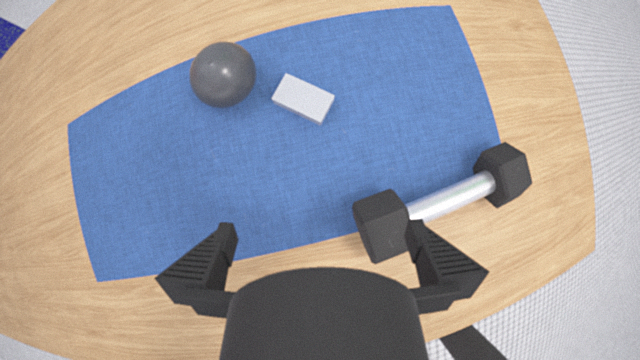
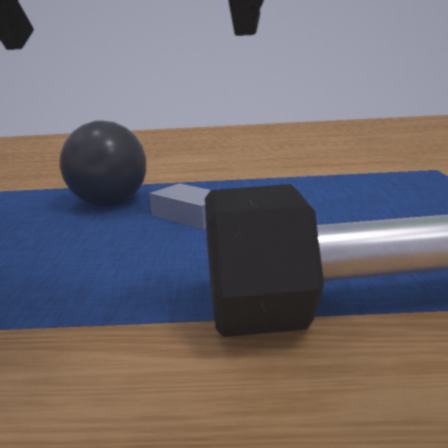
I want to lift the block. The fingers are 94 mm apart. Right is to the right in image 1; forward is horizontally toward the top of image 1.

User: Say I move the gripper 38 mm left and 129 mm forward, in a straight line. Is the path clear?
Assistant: Yes.

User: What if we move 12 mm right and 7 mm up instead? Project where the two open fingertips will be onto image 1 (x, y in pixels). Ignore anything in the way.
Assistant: (253, 235) and (429, 229)

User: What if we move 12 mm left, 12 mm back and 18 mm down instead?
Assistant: (228, 244) and (378, 242)

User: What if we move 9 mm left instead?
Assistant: (221, 230) and (390, 228)

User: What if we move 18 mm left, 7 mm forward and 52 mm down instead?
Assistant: (234, 208) and (359, 206)
